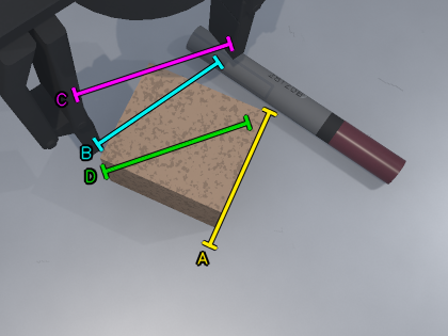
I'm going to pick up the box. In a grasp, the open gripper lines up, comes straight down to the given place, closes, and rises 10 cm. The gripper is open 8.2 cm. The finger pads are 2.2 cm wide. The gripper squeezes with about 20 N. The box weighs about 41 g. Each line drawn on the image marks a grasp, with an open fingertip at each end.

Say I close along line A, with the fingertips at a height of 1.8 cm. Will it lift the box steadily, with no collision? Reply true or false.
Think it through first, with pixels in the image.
Open fingertips: (209, 245) and (269, 111)
Way in: clear.
The fingers overlap it by 2.5 cm from their tips.
Width at the pads: 5.6 cm
Once gripped, the pads press on it head-on.
Weight: about 41 g
Center of mass: (184, 148), 3.1 cm horizontally from the middle of where it's gripped
The pads can hold that.
Answer: true
